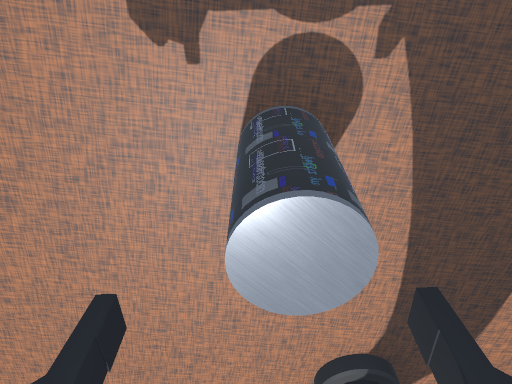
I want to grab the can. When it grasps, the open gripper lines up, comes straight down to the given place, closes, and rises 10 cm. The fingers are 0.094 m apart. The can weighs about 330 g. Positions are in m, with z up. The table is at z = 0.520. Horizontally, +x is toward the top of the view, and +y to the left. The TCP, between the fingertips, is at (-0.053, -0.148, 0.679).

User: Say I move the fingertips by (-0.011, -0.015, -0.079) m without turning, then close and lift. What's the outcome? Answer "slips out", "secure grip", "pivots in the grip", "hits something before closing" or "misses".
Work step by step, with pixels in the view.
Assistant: Open fingertips: (201, 211) and (378, 206)
Their height above the table: 0.080 m
Way in: clear.
The fingers overlap it by 0.042 m from their tips.
Width at the pads: 0.065 m
Once gripped, the pads press on it head-on.
Weight: about 330 g
Center of mass: (289, 192), 0.001 m horizontally from the middle of where it's gripped
The pads can hold that.
Answer: secure grip

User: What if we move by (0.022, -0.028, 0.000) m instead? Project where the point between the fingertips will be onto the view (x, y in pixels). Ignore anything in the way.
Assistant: (362, 256)

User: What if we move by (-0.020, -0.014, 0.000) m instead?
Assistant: (303, 349)

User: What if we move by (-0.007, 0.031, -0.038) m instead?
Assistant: (190, 250)
